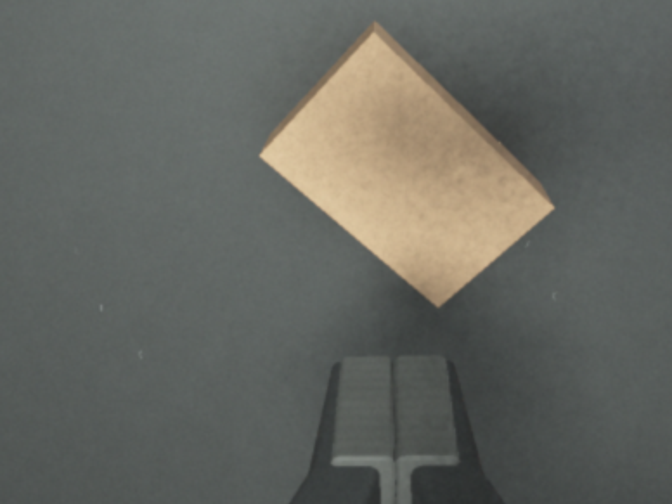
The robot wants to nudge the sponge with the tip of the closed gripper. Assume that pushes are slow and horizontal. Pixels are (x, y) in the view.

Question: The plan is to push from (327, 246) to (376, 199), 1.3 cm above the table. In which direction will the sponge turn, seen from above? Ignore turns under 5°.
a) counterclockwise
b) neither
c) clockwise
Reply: b
